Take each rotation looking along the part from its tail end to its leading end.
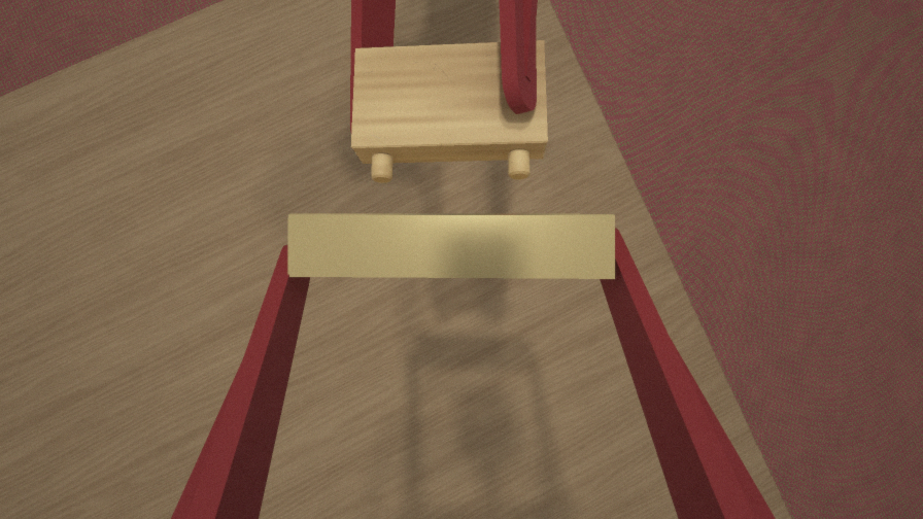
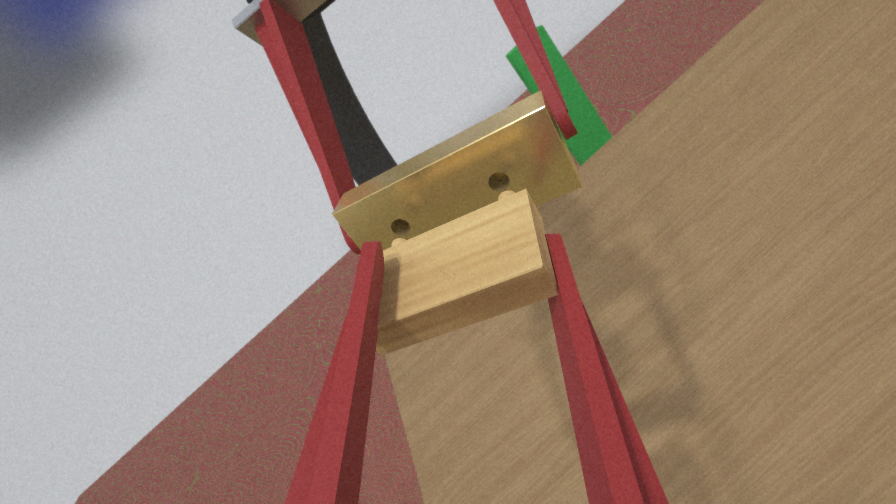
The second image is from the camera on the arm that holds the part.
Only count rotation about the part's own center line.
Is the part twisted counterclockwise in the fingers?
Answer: Yes
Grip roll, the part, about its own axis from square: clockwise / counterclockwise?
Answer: Counterclockwise
